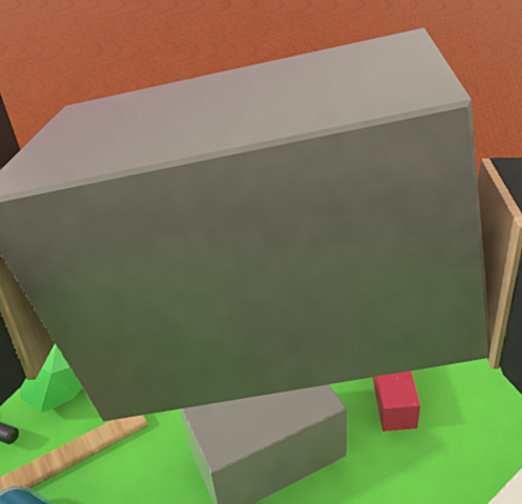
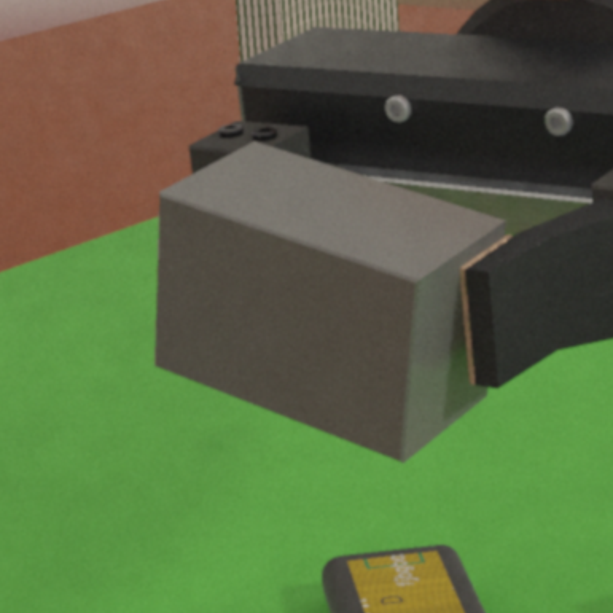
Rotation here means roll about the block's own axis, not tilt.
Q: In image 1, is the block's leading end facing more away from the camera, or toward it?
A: Away
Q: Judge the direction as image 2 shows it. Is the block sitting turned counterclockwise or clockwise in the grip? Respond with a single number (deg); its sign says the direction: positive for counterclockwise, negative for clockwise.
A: -11.1
